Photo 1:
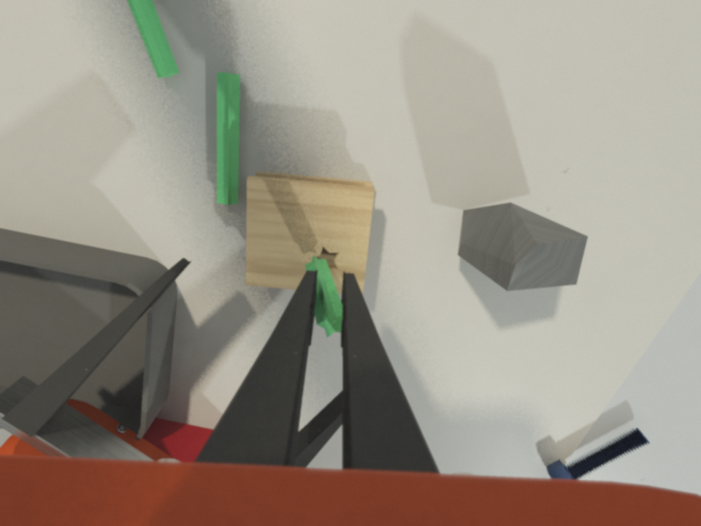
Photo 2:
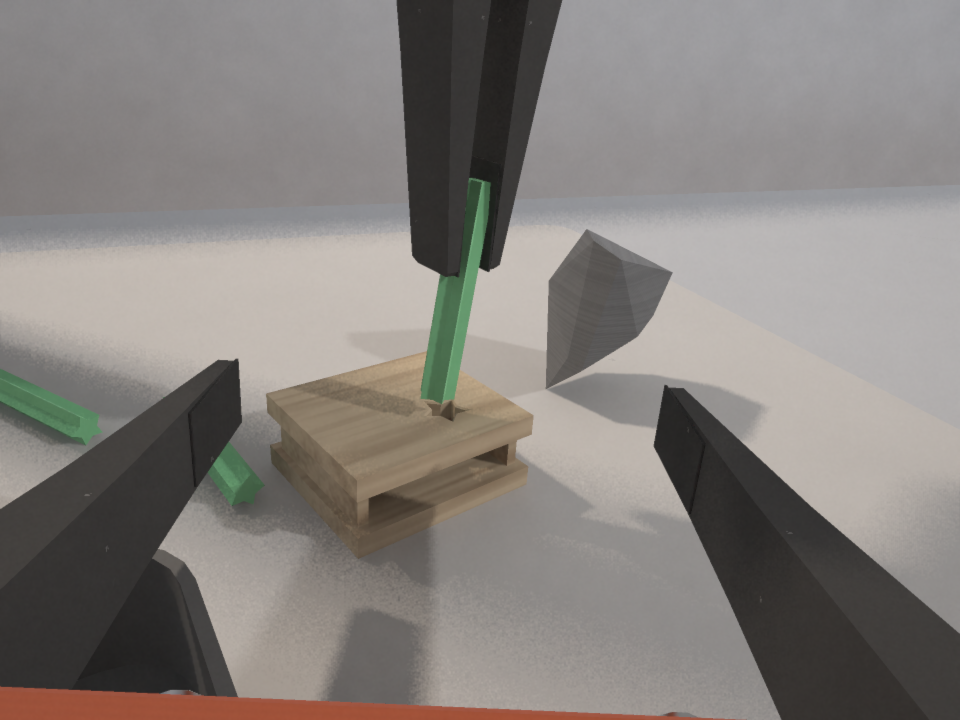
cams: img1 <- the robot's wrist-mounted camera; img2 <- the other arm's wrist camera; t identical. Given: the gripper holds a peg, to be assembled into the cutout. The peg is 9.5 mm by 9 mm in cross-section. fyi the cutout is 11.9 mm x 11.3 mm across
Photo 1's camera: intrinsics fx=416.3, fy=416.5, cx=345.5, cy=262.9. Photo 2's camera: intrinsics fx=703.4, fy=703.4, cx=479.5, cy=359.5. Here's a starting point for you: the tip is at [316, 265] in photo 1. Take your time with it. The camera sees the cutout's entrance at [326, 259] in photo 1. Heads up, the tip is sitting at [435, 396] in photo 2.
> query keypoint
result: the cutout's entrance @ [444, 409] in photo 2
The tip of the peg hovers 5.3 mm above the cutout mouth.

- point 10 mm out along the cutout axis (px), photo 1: [324, 267]
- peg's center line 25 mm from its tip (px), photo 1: [322, 286]
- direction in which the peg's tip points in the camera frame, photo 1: [-0.16, -0.33, 0.93]
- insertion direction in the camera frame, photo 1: [0.01, -0.33, 0.94]
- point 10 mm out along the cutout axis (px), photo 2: [446, 375]
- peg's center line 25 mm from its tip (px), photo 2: [451, 305]
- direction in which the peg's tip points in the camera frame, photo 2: [-0.18, 0.93, 0.31]
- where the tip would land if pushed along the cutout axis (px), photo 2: [434, 414]
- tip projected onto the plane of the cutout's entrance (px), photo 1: [317, 261]
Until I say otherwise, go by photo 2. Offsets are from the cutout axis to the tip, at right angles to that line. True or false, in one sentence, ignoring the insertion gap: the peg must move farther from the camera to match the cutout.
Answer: True, it must move farther from the camera.
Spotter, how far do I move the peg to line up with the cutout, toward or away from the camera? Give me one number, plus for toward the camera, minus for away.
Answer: -3.1 mm
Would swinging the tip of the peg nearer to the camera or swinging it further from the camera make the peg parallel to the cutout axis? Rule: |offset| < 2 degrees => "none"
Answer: further
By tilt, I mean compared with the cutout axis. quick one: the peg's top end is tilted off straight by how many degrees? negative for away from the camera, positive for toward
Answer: -7°
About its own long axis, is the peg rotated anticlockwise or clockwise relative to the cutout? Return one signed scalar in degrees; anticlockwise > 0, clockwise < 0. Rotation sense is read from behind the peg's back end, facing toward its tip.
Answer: 1
